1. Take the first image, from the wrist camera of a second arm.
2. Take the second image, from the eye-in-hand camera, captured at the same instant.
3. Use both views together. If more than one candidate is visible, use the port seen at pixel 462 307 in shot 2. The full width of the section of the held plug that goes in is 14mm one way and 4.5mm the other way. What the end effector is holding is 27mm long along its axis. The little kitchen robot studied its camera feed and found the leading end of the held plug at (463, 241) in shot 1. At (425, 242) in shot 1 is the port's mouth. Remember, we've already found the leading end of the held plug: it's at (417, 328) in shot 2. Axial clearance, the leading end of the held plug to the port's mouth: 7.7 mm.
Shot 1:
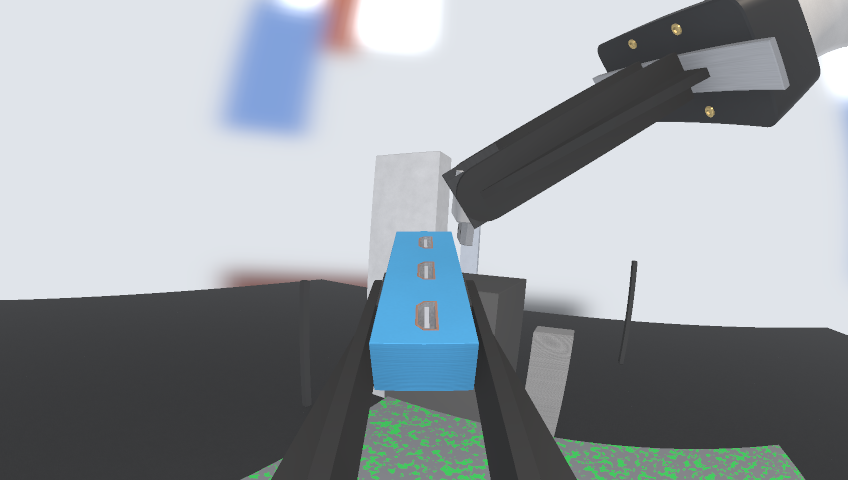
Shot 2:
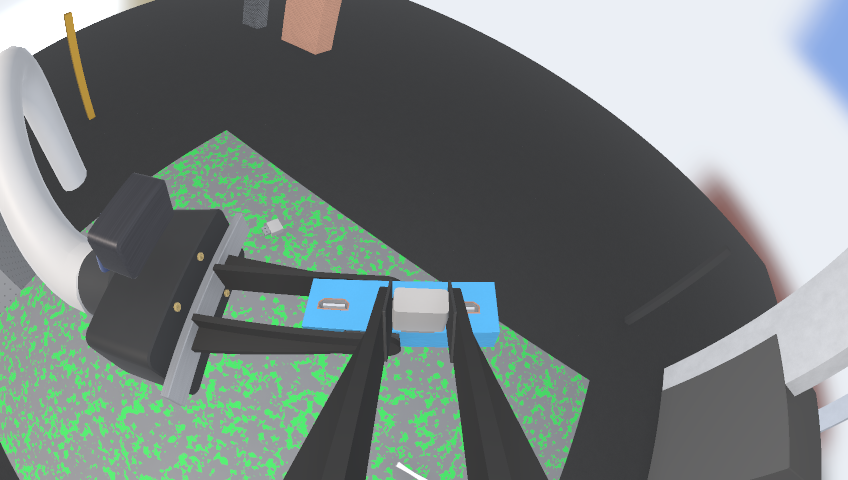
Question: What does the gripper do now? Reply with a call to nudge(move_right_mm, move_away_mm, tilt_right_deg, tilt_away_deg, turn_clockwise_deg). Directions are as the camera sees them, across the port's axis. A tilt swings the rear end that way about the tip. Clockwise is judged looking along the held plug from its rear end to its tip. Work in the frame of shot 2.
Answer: nudge(19.5, 16.1, -5, 5, 1)
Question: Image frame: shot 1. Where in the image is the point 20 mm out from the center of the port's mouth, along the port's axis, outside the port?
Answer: (425, 199)
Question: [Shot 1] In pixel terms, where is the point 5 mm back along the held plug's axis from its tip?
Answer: (465, 228)
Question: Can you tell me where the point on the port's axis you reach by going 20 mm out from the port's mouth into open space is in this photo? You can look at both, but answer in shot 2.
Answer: (466, 283)
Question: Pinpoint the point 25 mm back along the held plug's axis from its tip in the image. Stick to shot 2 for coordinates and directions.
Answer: (421, 302)
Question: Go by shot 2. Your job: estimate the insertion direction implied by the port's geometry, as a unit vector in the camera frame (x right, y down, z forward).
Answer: [0.01, 0.66, 0.75]
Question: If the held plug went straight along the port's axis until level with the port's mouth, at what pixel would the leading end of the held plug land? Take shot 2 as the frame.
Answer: (418, 335)
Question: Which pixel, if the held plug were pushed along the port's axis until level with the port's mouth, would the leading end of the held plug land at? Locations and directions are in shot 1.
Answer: (462, 259)
